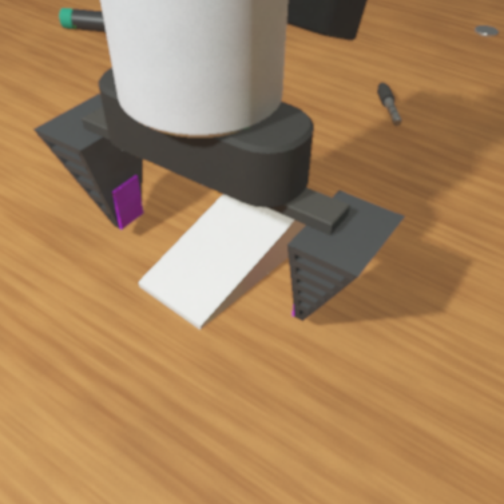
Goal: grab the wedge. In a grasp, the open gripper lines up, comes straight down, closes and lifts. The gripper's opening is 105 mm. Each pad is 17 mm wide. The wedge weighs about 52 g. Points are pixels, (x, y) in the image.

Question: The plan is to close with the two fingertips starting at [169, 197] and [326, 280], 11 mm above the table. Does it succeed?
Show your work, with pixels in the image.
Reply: Way in: clear.
The fingers overlap it by 12 mm from their tips.
Width at the pads: 43 mm
Once gripped, the pads press on it head-on.
Weight: about 52 g
Center of mass: [242, 237], 0 mm horizontally from the middle of where it's gripped
The pads can hold that.
Answer: Yes
